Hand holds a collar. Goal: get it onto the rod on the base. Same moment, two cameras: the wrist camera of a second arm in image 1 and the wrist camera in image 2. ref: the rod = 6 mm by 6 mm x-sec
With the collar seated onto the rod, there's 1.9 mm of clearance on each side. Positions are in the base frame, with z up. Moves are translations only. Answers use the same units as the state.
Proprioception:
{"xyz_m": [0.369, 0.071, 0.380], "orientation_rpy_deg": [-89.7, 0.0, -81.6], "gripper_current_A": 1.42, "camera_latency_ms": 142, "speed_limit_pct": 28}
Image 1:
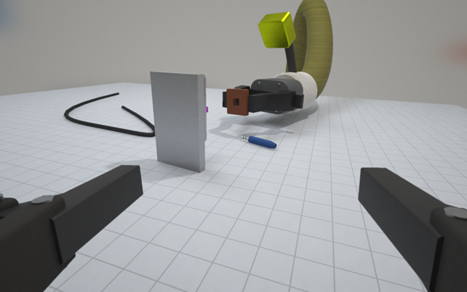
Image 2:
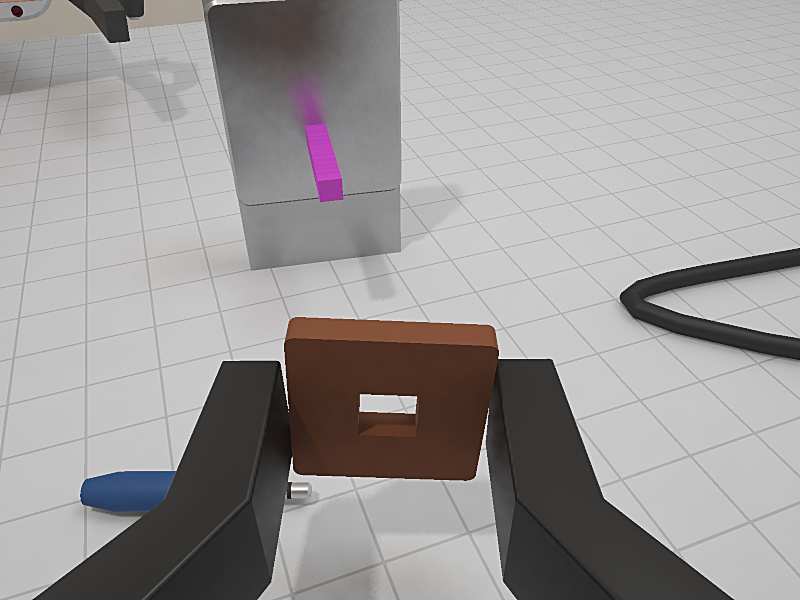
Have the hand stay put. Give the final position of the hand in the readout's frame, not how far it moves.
[0.369, 0.071, 0.380]
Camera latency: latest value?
142 ms
